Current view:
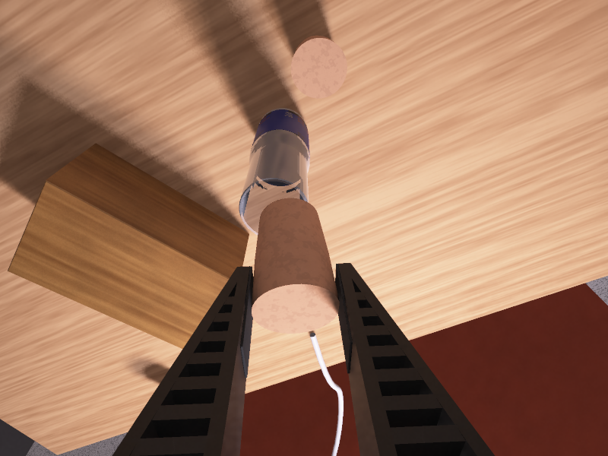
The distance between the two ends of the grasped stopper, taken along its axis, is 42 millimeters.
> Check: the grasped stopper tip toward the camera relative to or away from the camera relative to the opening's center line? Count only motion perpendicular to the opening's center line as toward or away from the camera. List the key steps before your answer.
Tip at (289, 220), opening at (273, 210)
Gap along the axis ≈ 12.3 mm
Pushed straight in, it lands at (289, 205)
Its miss has a component of 6.1 px toward the camera
Scale that way ≈ 2.07 px/mm
Offset = 6.1 / 2.07 = 2.9 mm
Answer: Toward
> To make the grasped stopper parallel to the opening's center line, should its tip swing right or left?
Right
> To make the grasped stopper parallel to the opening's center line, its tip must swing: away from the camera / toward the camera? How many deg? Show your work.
If it were straight, the grasped stopper would be seen about 30° from end-on
It's seen about 44° from end-on
Its back end leans 44 - 30 = 14° away from the camera, so its tip points toward the camera
Answer: Away, 14°
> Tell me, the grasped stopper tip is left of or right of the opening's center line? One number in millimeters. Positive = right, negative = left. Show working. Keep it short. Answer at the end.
Tip at (289, 220), opening at (273, 210)
Gap along the axis ≈ 12.3 mm
Pushed straight in, it lands at (289, 205)
Its miss has a component of 15.5 px right
Scale that way ≈ 2.36 px/mm
Offset = 15.5 / 2.36 = 6.6 mm
Answer: 6.6
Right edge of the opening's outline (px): (305, 213)
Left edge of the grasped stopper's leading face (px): (259, 219)
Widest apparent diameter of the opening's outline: 64 px
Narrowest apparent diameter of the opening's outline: 56 px
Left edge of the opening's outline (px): (241, 207)
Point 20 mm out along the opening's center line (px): (271, 235)
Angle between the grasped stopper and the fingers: 12°
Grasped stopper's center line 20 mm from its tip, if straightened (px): (288, 249)
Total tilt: 14°
